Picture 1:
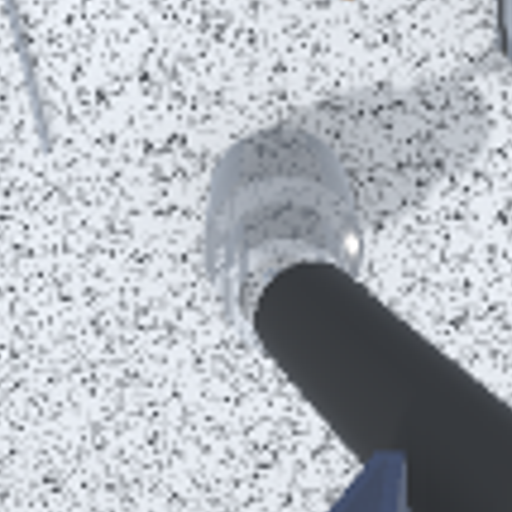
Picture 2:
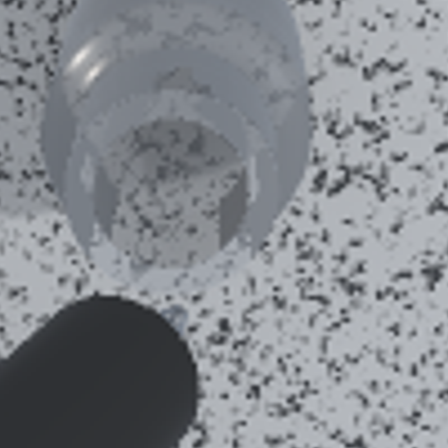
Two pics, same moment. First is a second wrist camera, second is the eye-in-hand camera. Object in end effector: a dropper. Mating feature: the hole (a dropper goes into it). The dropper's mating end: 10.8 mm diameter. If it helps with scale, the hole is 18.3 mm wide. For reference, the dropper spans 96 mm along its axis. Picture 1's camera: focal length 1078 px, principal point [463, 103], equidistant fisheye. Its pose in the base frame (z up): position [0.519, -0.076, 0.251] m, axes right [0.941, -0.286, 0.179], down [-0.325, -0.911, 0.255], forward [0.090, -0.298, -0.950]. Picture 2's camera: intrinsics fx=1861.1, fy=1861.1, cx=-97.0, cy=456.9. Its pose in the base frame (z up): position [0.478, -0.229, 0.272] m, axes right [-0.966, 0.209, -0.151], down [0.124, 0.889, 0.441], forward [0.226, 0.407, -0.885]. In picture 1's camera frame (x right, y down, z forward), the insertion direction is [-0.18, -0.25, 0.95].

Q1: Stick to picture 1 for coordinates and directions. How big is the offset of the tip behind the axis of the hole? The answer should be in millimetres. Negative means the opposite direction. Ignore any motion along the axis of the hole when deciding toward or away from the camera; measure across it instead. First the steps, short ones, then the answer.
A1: Picture 1: tip at [269, 274], hole at [285, 299]
Picture 2: tip at [179, 314], hole at [170, 194]
Let g be the gap along the axis, d the offset away from picture 1's camera, and s the offset to the right in picture 1
s ≈ -2.9 mm
In picture 1 it looks -4.7 mm out along the axis: 0.42 g + 0.91 d + 0.01 s = -4.7
In picture 2 it looks 13.4 mm out along the axis: 0.31 g - 0.95 d - 0.09 s = 13.4
Solving: g = 11.0 mm, d = -10.2 mm
So: -10.2
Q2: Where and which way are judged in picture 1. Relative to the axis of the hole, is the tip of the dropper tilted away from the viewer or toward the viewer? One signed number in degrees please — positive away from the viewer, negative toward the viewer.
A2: +3
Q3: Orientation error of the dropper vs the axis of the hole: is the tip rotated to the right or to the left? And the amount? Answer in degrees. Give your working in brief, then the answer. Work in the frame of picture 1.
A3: Tip at [269, 274]
50 mm back along its center line: [385, 390]
If it were straight, that would be at [274, 418]
The difference has a component of 112.6 px to the right
At about 7.16 px/mm, that's 112.6 / 7.16 = 15.7 mm
Its back end leans asin(15.7 / 50) = 18° that way, so its tip points to the left
So: left, 18 deg
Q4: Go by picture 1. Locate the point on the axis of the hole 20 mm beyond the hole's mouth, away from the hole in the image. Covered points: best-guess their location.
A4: [289, 346]
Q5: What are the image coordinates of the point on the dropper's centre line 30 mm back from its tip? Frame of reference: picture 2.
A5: [78, 416]
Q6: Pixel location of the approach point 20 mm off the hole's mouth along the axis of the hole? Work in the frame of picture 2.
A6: [166, 253]
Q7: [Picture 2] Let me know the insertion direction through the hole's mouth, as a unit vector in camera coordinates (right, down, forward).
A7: [0.15, -0.44, 0.88]
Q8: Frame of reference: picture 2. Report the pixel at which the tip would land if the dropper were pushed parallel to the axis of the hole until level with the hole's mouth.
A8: [180, 279]
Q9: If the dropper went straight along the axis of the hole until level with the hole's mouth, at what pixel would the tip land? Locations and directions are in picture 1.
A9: [268, 250]
